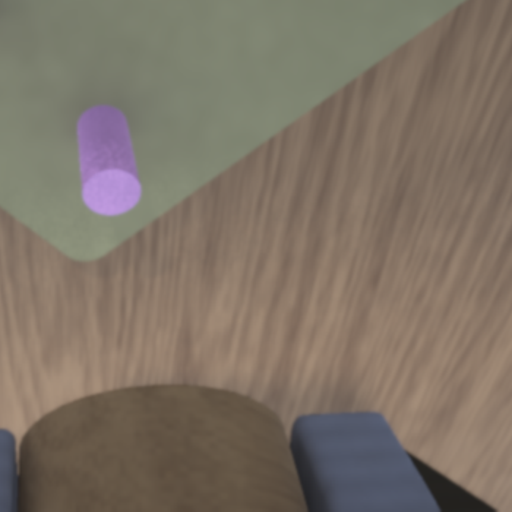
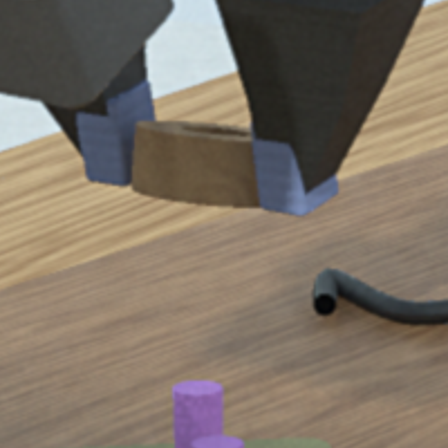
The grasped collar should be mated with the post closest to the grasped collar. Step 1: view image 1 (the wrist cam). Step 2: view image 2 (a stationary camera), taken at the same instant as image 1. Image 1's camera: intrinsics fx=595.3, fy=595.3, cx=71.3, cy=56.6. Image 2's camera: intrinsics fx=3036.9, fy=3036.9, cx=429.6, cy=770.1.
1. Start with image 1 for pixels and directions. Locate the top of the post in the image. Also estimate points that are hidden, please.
x=111, y=192

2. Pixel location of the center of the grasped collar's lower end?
x=150, y=445

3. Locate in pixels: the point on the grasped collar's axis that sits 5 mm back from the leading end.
x=157, y=497

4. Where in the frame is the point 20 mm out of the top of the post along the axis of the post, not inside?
x=126, y=296

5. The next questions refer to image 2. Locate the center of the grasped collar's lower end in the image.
x=212, y=196

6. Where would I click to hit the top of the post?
x=197, y=387

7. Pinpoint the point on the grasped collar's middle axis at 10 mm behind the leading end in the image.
x=216, y=141

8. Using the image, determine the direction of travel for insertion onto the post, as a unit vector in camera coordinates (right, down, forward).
[-0.01, 0.91, 0.40]

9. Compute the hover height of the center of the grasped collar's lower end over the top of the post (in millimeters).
34 mm

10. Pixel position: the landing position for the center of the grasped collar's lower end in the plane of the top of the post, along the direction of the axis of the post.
x=216, y=377

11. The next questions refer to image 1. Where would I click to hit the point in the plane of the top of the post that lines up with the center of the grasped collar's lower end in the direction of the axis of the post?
x=118, y=227

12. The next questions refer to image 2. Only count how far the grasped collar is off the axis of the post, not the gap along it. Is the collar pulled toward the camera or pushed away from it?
pushed

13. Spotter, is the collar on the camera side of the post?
No

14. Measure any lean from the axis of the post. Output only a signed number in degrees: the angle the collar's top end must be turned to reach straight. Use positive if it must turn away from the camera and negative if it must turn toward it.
-7

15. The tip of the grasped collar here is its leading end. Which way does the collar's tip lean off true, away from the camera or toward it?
Toward

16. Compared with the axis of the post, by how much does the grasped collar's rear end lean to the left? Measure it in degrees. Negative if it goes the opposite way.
-6
